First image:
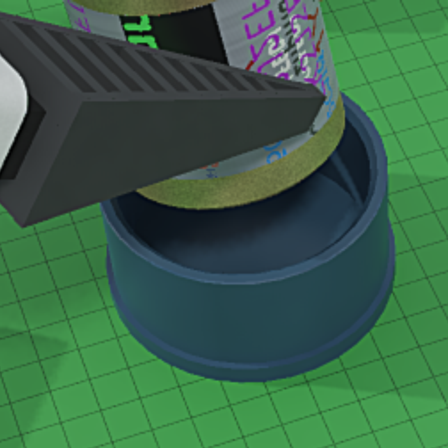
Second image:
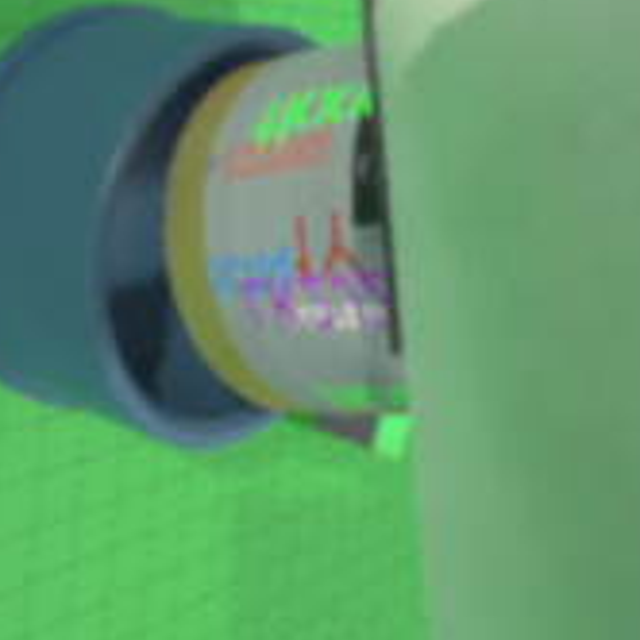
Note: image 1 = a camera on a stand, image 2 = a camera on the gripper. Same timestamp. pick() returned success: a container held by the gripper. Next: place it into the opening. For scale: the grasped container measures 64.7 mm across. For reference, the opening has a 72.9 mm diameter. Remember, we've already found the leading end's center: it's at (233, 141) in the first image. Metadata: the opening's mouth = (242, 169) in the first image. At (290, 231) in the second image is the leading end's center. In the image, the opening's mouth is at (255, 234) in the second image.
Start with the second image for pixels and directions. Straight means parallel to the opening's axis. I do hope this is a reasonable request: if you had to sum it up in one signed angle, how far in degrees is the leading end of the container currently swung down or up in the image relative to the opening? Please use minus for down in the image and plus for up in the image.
-13°
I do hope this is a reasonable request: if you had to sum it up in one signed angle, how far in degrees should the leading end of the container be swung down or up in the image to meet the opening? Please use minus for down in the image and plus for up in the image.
+13°
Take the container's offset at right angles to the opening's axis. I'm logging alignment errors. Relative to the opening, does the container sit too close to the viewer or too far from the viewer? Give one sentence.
It sits too close to the viewer.
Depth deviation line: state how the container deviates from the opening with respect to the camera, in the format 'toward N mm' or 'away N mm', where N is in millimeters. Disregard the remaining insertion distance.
toward 2 mm
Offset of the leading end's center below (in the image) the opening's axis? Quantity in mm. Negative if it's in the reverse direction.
-2
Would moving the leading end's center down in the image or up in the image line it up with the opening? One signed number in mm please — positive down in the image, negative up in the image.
2
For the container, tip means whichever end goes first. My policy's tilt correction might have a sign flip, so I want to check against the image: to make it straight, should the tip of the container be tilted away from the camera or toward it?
The tip should be tilted toward the camera.
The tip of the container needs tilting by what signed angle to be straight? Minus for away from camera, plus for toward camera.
+8°
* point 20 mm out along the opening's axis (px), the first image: (237, 120)
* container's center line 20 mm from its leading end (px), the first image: (216, 82)
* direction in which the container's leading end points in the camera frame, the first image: [0.14, 0.71, 0.69]
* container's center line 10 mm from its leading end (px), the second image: (330, 227)
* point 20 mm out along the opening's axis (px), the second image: (337, 254)
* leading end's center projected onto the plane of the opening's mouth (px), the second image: (252, 222)
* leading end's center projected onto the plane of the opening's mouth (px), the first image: (236, 164)
